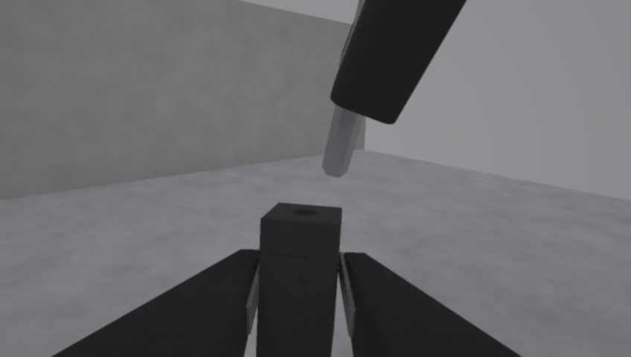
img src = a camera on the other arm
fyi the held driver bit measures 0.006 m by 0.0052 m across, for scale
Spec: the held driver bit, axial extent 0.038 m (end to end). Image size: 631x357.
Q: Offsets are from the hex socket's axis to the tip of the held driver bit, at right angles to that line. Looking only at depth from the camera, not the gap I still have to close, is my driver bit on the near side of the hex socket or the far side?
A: It's on the near side.

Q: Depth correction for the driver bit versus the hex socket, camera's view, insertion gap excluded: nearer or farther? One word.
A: farther

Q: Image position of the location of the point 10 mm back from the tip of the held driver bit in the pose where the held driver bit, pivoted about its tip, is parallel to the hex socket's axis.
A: (336, 126)

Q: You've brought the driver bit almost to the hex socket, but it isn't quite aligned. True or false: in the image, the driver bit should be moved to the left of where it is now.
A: True

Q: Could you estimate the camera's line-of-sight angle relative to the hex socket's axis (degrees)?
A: 76°

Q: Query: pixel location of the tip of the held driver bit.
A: (334, 170)

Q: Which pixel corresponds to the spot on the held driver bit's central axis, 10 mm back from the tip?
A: (343, 134)

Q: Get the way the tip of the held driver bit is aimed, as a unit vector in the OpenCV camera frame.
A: [-0.16, 0.75, 0.65]

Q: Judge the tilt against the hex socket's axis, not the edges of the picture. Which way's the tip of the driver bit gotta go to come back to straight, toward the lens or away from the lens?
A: Toward

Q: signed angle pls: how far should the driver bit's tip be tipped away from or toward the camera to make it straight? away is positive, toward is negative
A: -32°

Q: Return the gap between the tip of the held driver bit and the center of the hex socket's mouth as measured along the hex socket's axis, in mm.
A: 11.2 mm

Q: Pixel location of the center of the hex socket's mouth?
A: (305, 211)

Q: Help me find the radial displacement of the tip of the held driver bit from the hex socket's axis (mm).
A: 8.0 mm

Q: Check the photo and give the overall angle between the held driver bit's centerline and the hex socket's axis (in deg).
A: 33°
